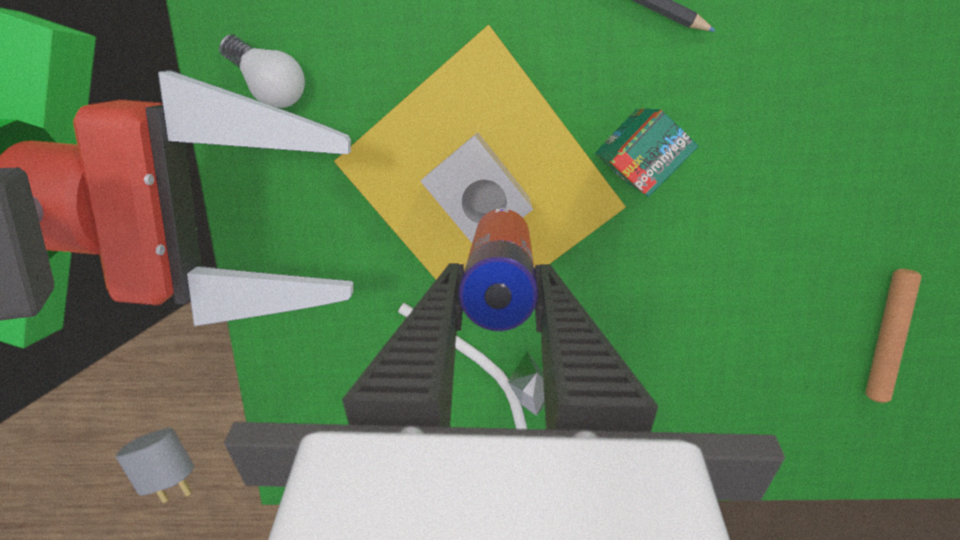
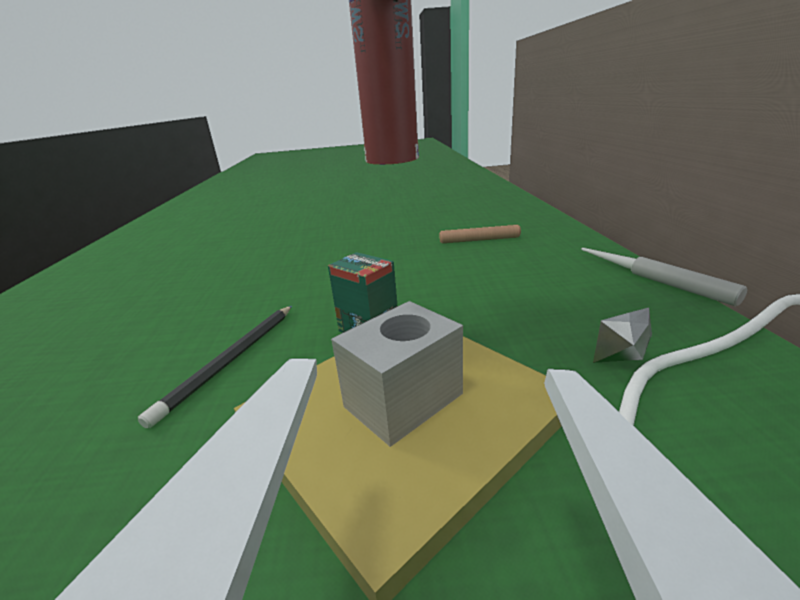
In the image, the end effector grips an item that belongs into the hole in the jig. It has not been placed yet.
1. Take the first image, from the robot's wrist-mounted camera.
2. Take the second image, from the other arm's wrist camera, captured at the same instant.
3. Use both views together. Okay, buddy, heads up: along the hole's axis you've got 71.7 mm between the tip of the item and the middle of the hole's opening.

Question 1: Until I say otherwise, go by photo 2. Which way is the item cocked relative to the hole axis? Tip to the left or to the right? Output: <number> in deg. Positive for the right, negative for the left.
0
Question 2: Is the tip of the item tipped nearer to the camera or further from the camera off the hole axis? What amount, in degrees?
further, 1 degree
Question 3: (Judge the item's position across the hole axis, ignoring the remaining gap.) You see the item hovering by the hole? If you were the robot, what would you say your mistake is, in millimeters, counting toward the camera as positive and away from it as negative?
-9.2 mm
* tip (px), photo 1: (502, 235)
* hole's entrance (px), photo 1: (484, 202)
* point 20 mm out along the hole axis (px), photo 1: (482, 209)
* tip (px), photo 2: (392, 160)
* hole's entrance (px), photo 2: (405, 327)
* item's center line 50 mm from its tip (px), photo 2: (380, 4)
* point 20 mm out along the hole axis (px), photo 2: (402, 287)
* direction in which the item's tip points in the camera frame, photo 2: [0.07, 0.88, 0.48]
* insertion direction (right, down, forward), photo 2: [0.07, 0.89, 0.46]
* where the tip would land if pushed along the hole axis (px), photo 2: (404, 317)
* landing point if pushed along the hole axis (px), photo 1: (502, 202)
